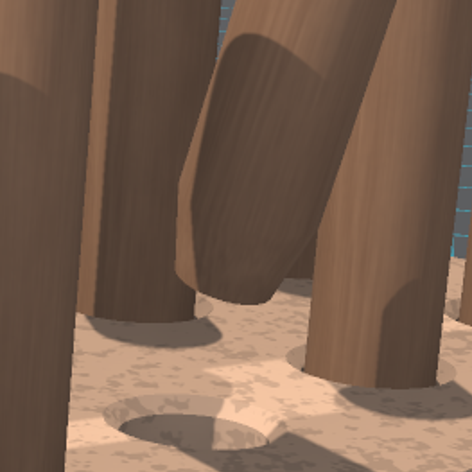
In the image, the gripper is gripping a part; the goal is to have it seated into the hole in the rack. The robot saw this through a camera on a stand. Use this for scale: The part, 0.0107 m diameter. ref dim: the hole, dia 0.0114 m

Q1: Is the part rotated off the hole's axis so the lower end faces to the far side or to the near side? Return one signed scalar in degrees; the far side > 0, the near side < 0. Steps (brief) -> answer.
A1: If it were straight, the part would be seen about 76° from end-on
It's seen about 68° from end-on
Its upper end leans 76 - 68 = 8° to the near side, so its lower end points to the far side
=> 8

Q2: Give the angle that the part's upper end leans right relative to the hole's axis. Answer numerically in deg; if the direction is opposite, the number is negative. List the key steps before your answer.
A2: Lower end at (223, 281)
20 mm back along its center line: (305, 31)
If it were straight, that would be at (247, 11)
The difference has a component of 58.9 px right
At about 14.14 px/mm, that's 58.9 / 14.14 = 4.2 mm
Its upper end leans asin(4.2 / 20) = 12° that way, so its lower end points left
=> 12

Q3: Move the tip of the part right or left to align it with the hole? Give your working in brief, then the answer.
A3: Lower end at (223, 281), hole at (194, 421)
Gap along the axis ≈ 10.9 mm
Pushed straight in, it lands at (210, 421)
Its miss has a component of 16.2 px right
Scale that way ≈ 13.36 px/mm
Offset = 16.2 / 13.36 = 1.2 mm
=> left
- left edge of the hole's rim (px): (119, 414)
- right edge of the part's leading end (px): (272, 295)
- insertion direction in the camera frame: [-0.05, 0.95, 0.30]
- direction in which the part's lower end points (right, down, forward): [-0.24, 0.86, 0.45]
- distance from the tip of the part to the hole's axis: 1.2 mm
